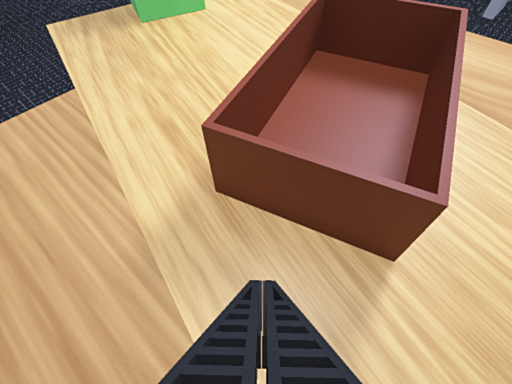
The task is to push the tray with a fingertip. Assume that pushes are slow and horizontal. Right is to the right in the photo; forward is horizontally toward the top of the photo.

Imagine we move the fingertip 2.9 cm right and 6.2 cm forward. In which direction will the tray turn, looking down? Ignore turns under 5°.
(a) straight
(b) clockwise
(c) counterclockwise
a

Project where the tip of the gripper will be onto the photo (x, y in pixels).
(312, 181)
